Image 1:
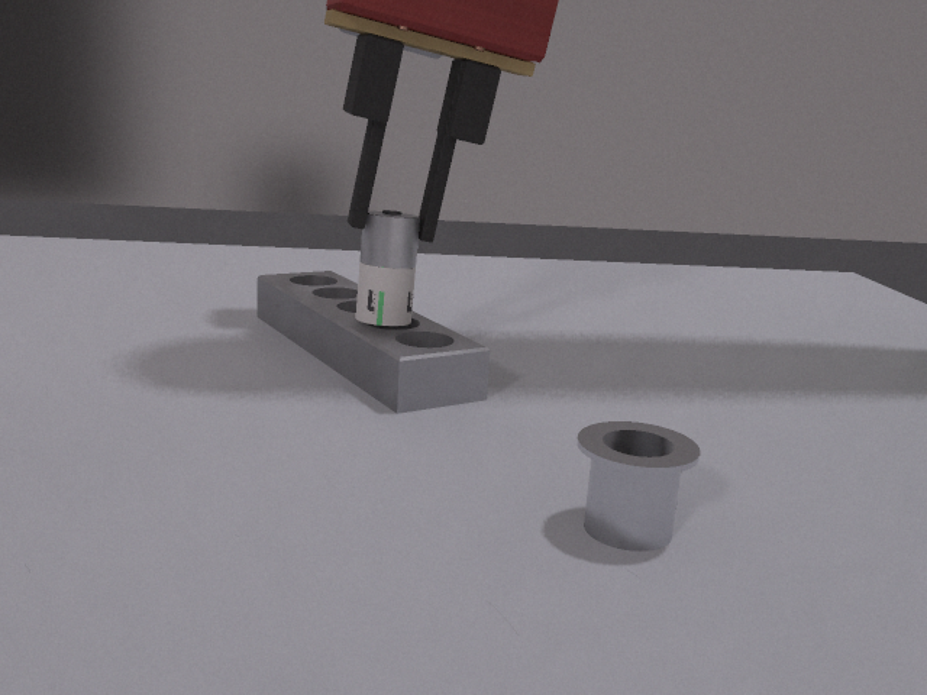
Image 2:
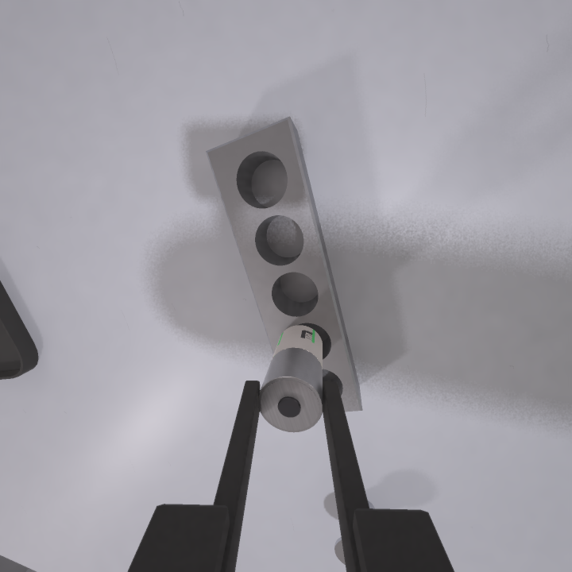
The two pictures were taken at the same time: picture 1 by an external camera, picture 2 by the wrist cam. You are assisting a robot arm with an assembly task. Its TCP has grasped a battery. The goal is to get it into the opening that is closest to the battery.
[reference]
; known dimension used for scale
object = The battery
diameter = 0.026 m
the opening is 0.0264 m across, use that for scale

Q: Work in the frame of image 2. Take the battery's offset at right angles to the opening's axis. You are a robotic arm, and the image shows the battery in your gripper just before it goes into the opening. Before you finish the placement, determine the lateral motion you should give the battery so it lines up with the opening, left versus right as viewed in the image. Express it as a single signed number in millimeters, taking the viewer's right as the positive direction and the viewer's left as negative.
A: +4.3 mm
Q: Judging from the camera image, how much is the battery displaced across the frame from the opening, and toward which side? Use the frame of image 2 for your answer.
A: 4.3 mm toward the left
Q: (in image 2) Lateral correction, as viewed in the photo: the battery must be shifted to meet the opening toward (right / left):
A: Right
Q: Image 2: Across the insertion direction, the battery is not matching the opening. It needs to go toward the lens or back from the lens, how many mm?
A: Toward the lens, 2.0 mm.
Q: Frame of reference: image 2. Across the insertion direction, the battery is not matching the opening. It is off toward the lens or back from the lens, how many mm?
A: Back from the lens, 2.0 mm.
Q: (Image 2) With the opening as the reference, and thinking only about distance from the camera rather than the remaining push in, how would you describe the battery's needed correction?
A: Closer to the camera
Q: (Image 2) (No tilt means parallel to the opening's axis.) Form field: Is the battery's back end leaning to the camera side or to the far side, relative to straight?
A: The back end leans 4° to the camera side.
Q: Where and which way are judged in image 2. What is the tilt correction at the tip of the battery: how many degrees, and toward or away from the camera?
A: 4° toward the camera
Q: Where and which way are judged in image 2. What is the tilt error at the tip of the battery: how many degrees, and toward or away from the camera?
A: 4° away from the camera
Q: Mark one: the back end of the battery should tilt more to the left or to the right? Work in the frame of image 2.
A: left
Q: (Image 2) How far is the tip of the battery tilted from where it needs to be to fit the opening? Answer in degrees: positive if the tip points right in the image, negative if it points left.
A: -2°
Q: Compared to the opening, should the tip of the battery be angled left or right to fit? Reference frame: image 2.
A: Right.
